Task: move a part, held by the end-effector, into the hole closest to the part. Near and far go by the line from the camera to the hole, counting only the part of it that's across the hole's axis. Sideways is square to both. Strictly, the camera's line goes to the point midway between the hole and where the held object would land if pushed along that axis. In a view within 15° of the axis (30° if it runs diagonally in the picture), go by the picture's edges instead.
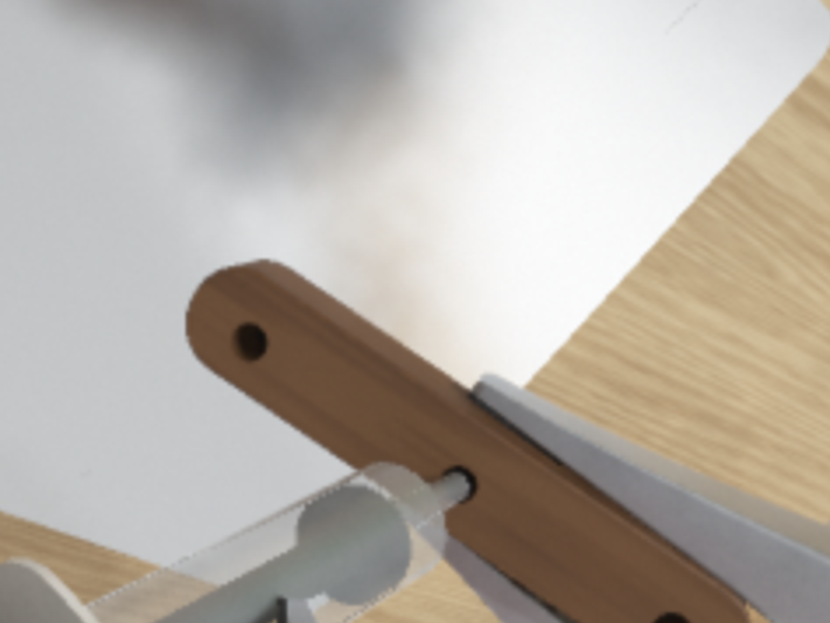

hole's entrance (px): x=457, y=485
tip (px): x=456, y=486
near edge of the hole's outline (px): x=466, y=468
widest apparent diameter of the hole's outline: 39 px
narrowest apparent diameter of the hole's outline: 38 px
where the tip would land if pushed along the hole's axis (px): x=458, y=483
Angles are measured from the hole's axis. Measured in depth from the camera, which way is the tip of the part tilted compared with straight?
Toward the camera
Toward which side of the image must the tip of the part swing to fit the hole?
Left
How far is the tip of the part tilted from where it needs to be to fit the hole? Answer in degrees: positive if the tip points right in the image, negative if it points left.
+19°
